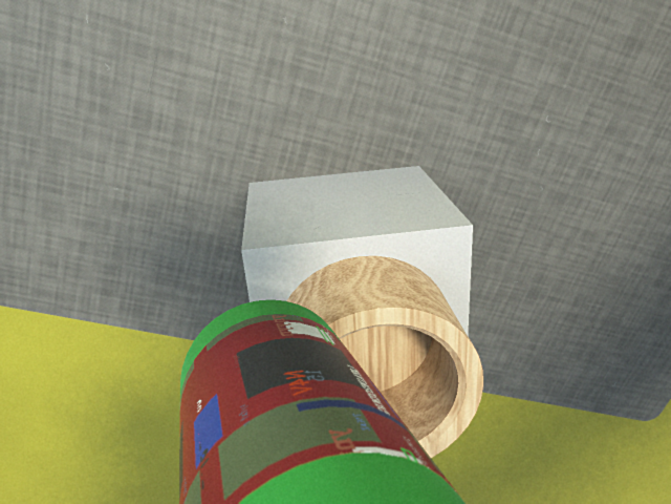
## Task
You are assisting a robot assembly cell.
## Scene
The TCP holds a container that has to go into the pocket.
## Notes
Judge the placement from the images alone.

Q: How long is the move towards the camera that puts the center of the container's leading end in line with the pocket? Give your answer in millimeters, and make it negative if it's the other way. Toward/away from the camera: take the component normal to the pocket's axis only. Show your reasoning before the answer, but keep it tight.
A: Leading end at (264, 375), pocket at (381, 397)
Gap along the axis ≈ 8.2 mm
Pushed straight in, it lands at (264, 358)
Its miss has a component of 57.2 px towards the camera
Scale that way ≈ 2.59 px/mm
Offset = 57.2 / 2.59 = 22.1 mm
Final answer: -22.1

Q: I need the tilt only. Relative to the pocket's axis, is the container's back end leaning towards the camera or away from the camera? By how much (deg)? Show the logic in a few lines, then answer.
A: If it were straight, the container would be seen about 38° from end-on
It's seen about 26° from end-on
Its back end leans 38 - 26 = 12° towards the camera, so its leading end points away from the camera
Final answer: Towards, 12 deg

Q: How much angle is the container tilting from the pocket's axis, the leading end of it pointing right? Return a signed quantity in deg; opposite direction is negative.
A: -11

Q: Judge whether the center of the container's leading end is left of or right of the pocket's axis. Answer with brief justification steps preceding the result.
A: Leading end at (264, 375), pocket at (381, 397)
Gap along the axis ≈ 8.2 mm
Pushed straight in, it lands at (264, 358)
Its miss has a component of 109.9 px left
Scale that way ≈ 3.23 px/mm
Offset = 109.9 / 3.23 = 34.0 mm
Final answer: Left

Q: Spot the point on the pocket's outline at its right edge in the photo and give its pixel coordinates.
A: (460, 385)

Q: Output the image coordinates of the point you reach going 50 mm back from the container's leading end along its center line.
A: (301, 483)

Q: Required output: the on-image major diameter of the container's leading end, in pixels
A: 151 px

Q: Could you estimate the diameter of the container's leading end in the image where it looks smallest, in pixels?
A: 134 px

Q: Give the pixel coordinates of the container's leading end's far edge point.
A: (278, 439)

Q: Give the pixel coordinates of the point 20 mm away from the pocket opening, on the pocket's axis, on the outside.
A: (394, 444)

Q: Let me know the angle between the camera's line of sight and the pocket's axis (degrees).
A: 42 deg

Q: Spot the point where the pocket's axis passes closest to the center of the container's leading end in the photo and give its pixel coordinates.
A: (386, 415)

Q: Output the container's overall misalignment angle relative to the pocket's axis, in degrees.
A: 15 deg
